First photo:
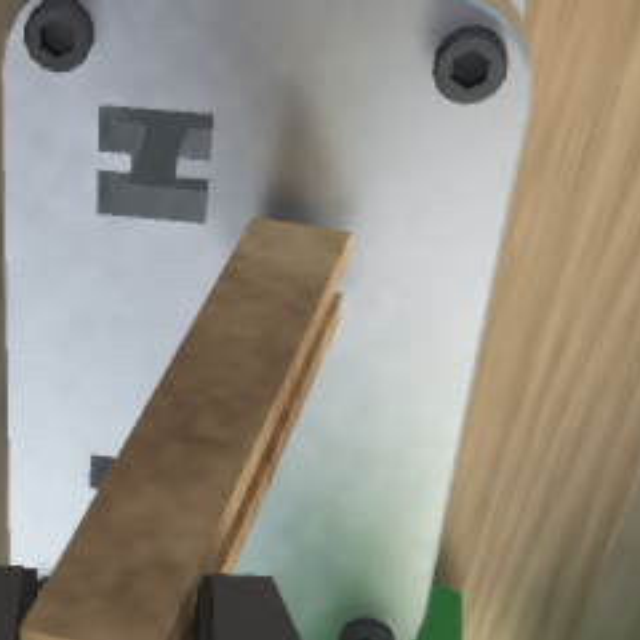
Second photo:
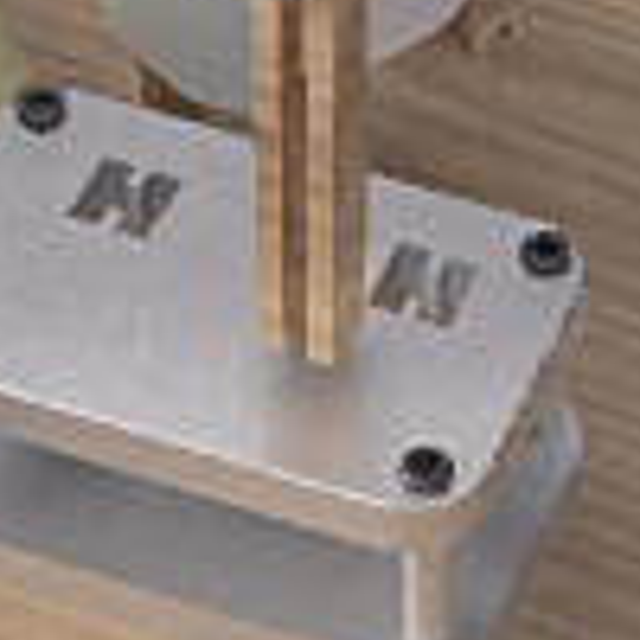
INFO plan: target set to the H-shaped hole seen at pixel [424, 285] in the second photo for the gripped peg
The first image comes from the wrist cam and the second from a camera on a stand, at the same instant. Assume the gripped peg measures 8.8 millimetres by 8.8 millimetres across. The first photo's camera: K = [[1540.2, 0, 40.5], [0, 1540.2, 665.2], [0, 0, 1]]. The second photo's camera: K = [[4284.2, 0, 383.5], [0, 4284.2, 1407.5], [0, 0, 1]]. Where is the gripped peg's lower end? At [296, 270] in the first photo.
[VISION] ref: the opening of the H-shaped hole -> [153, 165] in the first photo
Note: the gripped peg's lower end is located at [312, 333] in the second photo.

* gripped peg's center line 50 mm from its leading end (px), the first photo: [127, 614]
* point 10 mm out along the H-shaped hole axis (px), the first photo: [134, 212]
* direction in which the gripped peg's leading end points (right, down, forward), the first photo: [0.34, -0.63, 0.70]
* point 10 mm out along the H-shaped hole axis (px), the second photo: [422, 216]
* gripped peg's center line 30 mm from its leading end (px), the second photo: [310, 91]
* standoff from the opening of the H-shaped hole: 2.9 mm
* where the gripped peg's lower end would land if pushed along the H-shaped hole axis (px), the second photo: [313, 352]
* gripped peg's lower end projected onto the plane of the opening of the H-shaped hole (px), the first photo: [299, 256]
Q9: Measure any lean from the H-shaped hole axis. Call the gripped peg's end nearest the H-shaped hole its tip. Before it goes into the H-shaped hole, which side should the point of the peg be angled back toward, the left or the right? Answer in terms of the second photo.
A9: It should be angled back toward the right.
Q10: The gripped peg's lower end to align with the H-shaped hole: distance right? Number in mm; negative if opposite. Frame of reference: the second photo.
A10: 12.2
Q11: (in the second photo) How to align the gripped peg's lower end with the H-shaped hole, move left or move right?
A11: right
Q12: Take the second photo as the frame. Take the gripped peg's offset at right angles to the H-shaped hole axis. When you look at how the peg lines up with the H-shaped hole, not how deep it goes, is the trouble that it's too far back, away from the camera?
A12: No
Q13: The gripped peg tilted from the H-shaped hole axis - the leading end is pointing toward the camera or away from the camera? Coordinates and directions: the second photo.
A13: toward
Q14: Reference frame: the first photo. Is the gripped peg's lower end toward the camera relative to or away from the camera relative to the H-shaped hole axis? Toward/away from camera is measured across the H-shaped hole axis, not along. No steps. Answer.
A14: away
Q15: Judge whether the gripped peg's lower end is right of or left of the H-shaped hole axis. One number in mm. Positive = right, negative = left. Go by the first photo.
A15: 14.8
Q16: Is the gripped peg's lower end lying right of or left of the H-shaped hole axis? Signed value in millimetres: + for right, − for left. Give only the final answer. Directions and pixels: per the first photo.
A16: 14.8
